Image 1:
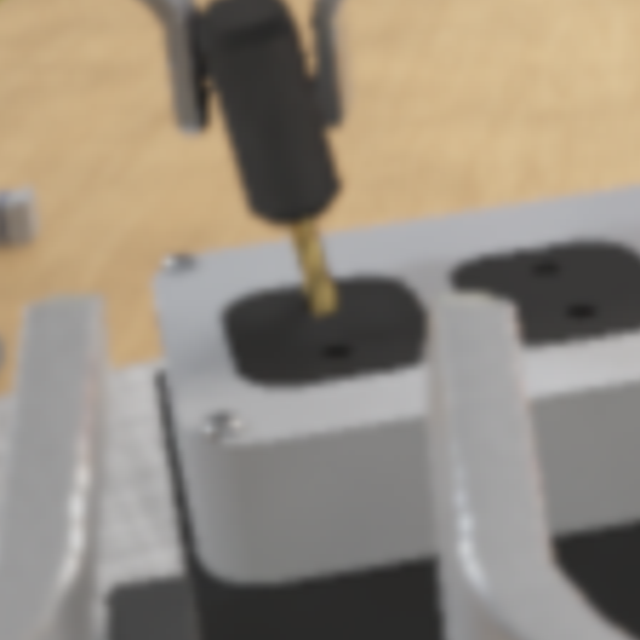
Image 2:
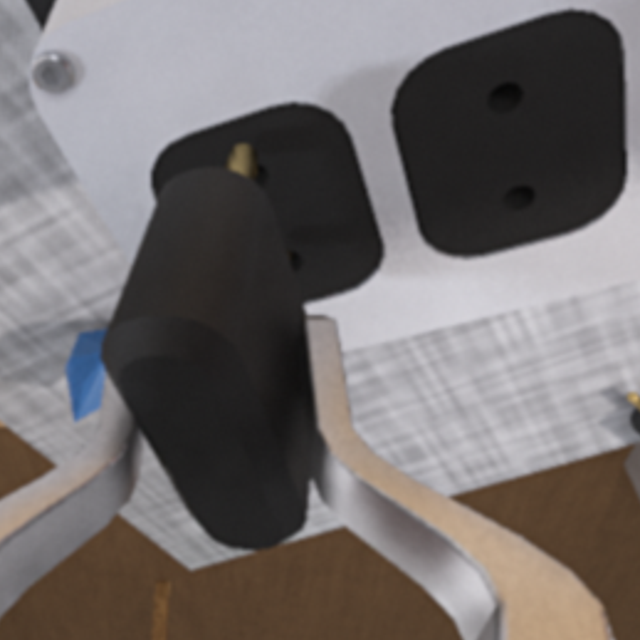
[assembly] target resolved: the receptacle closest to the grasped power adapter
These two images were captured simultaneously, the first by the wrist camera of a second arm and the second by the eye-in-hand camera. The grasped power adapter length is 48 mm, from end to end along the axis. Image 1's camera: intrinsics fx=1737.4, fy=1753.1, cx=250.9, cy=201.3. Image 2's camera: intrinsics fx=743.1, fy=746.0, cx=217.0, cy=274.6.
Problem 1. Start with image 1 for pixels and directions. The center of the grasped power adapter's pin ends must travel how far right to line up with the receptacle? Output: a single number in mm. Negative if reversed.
1
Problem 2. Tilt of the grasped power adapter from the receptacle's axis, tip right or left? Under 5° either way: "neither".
Right
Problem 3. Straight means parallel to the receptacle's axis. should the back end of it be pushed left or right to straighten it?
right
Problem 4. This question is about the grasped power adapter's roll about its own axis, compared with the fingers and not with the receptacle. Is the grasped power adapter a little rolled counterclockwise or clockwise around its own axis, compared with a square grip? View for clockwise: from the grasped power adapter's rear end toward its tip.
Counterclockwise
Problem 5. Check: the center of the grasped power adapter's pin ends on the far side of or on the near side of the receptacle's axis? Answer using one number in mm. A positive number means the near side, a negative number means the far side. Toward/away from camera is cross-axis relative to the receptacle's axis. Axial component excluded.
-6
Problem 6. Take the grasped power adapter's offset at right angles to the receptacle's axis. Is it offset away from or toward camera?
Away
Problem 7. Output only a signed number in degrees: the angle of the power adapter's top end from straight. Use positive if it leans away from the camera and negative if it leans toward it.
3
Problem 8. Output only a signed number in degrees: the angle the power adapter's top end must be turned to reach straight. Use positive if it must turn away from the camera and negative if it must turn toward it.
-3
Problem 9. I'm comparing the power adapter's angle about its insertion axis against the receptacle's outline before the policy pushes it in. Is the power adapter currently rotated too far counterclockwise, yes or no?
No.
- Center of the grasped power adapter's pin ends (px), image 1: (319, 291)
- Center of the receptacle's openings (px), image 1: (327, 327)
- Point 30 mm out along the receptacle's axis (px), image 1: (307, 147)
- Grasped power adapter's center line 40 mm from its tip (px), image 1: (253, 55)
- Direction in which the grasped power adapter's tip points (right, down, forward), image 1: [0.27, 0.92, 0.28]
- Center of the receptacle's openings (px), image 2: (271, 221)
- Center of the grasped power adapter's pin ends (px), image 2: (261, 206)
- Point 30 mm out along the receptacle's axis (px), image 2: (282, 358)
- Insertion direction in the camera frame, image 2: [0.01, -0.67, 0.74]
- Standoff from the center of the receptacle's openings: 4 mm
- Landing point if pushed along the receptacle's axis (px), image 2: (260, 192)
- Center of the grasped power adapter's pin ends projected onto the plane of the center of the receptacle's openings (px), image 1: (322, 312)
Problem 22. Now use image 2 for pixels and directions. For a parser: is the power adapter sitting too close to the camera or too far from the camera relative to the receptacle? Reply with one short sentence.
It is too close to the camera.
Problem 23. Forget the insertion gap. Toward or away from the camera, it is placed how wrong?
Too much toward the camera
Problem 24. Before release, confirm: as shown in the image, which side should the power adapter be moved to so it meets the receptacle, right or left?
Right
